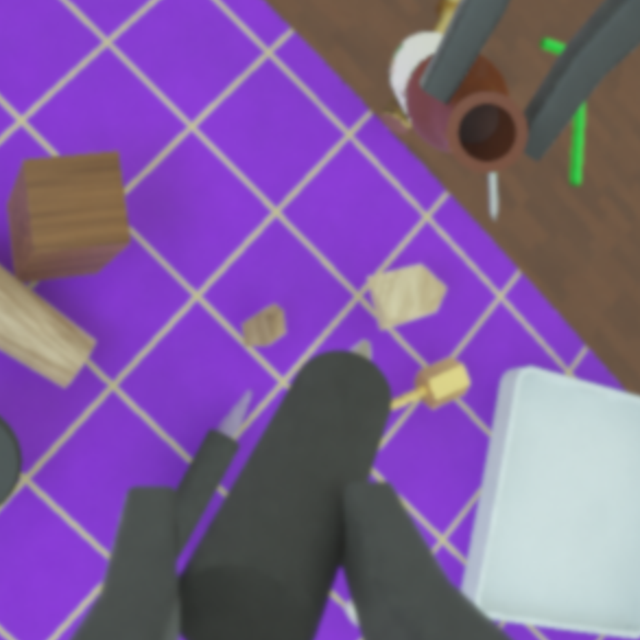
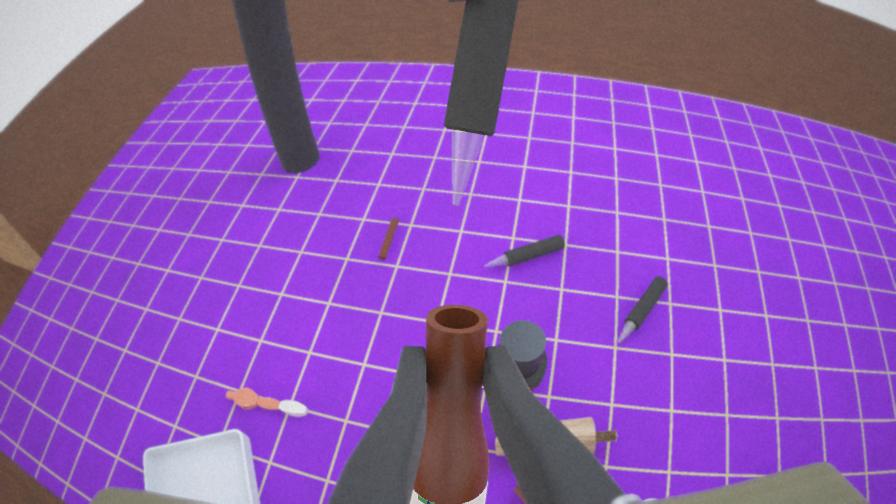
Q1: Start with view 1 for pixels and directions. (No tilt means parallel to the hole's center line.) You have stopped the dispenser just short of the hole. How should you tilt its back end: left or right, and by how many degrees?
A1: Right, 9.4°
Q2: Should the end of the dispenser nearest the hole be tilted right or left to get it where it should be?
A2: left
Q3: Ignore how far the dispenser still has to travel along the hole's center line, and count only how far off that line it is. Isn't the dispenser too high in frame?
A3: No
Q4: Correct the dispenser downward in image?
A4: No
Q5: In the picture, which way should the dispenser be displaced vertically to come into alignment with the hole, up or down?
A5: Up
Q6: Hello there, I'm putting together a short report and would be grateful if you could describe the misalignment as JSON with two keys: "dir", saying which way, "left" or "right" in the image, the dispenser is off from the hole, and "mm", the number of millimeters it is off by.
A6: {"dir": "left", "mm": 22.8}
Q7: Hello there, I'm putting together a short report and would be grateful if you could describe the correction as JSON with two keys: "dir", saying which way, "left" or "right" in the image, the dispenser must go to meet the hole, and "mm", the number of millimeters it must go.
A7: {"dir": "right", "mm": 22.8}
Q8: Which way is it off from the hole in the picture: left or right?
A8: Left
